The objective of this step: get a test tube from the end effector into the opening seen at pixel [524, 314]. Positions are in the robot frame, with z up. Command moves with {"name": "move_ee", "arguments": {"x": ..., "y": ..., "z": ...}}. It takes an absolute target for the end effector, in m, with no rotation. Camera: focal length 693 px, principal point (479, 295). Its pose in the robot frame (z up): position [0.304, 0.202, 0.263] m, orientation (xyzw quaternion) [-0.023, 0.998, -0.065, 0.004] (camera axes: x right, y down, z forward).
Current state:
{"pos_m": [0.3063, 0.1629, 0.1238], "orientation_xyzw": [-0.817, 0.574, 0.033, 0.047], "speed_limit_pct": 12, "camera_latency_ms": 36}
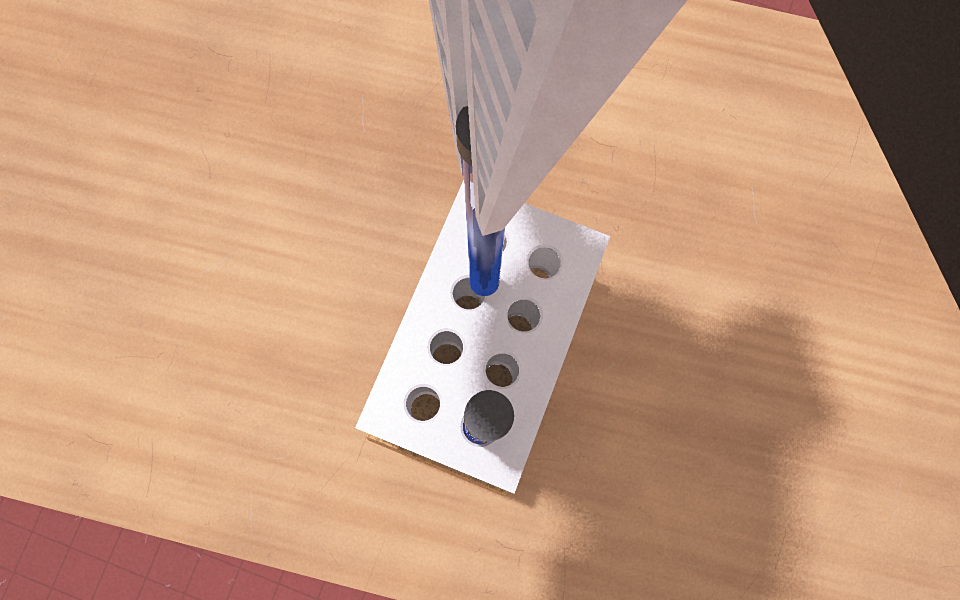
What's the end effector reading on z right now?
0.1238 m

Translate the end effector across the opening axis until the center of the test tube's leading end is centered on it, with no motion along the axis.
{"name": "move_ee", "arguments": {"x": 0.2935, "y": 0.1717, "z": 0.1242}}

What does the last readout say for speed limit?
12%
